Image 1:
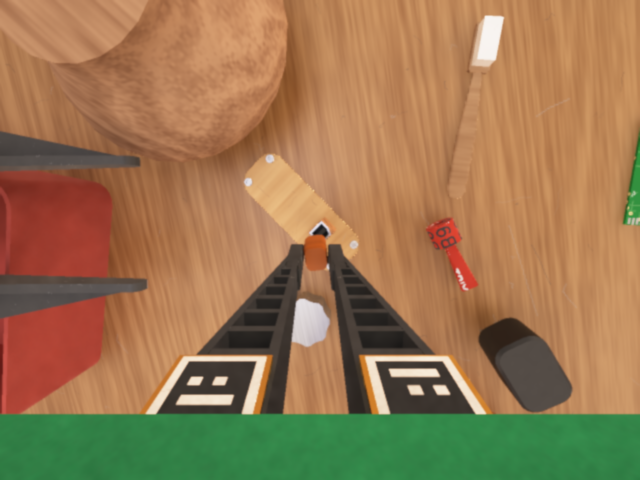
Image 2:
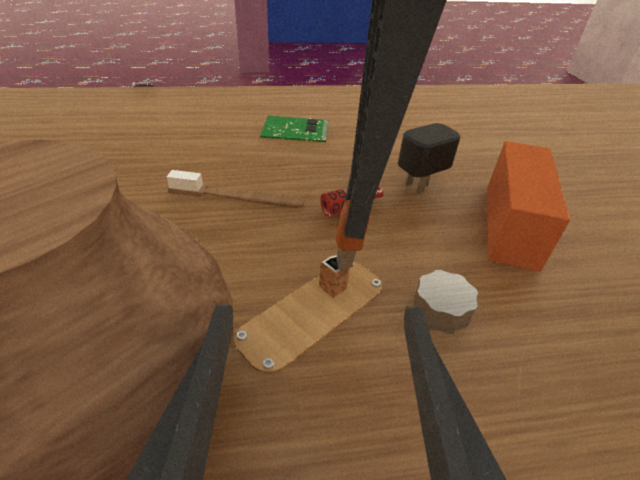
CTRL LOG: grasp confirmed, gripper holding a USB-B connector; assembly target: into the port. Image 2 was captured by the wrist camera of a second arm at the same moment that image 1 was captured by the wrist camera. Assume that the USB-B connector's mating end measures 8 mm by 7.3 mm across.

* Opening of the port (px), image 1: x=321, y=232
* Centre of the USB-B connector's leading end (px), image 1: x=315, y=240
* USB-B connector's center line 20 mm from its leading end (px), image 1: x=315, y=250
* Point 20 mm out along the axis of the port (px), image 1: x=316, y=238
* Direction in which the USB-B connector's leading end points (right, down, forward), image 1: [0.00, -0.23, 0.97]
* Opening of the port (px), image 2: x=335, y=262
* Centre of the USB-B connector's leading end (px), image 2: x=344, y=263
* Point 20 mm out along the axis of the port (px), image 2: x=338, y=233
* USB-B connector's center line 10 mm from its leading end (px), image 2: x=347, y=247
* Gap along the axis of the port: 2 mm
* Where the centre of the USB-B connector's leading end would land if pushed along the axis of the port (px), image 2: x=343, y=266
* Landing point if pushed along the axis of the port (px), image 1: x=316, y=240
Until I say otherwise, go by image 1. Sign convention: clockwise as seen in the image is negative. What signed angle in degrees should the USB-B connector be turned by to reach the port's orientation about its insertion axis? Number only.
38
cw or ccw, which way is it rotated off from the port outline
cw
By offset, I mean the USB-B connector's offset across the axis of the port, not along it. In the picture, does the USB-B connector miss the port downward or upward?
It misses downward in the picture.
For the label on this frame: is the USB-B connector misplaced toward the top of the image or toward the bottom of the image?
Bottom
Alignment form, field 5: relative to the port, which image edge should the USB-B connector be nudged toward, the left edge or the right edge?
Right edge
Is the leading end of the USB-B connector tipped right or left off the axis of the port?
Left
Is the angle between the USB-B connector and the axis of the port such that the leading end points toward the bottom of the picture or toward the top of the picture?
Up
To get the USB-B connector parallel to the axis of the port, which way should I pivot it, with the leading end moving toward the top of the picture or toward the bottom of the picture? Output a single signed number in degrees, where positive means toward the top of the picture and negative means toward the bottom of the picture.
-6
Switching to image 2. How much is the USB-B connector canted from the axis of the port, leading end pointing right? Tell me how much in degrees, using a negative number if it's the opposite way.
-5
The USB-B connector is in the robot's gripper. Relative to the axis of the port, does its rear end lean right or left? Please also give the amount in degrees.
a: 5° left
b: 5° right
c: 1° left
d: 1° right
b
